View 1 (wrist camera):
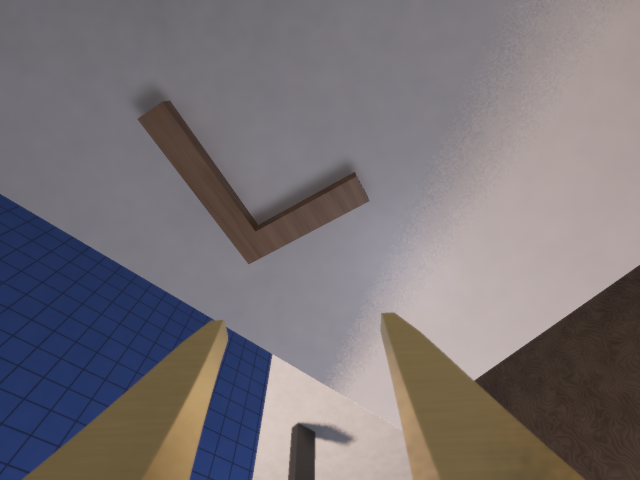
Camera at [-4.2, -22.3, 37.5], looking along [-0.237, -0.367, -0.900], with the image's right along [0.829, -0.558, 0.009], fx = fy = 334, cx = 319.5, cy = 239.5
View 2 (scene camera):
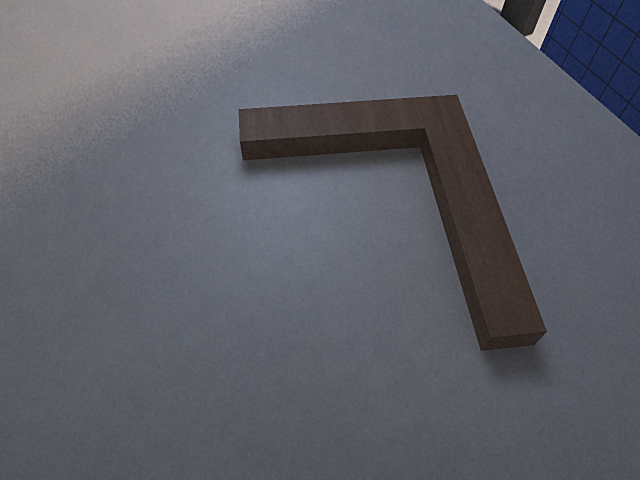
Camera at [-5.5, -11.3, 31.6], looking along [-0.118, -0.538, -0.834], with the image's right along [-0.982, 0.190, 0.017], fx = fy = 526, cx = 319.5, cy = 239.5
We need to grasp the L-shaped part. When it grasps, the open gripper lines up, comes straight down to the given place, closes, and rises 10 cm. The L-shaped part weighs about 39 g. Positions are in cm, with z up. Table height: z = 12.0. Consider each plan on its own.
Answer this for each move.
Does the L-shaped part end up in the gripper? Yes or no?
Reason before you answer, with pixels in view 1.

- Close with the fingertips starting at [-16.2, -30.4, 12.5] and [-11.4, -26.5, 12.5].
Open fingertips: [253, 254] and [269, 186]
Their height above the table: 0.5 cm
Way in: a finger hits the L-shaped part at [256, 260].
Answer: No

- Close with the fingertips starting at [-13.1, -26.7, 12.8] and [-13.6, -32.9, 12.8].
Open fingertips: [254, 201] and [295, 262]
Their height above the table: 0.8 cm
Way in: clear.
The fingers overlap it by 0.5 cm from their tips.
Width at the pads: 2.1 cm
Once gripped, the pads press on it head-on.
Weight: about 39 g
Center of mass: [253, 199], 3.2 cm horizontally from the middle of where it's gripped
The pads can hold that.
Answer: Yes

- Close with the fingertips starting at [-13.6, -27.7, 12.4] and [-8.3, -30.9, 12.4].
Open fingertips: [257, 213] and [334, 209]
Their height above the table: 0.4 cm
Way in: a finger hits the L-shaped part at [335, 208].
Answer: No

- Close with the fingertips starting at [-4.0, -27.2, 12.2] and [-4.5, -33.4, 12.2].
Open fingertips: [356, 138] and [391, 207]
Their height above the table: 0.2 cm
Way in: clear.
Between the pads: nothing. They close 0.7 cm to the side of it.
Answer: No
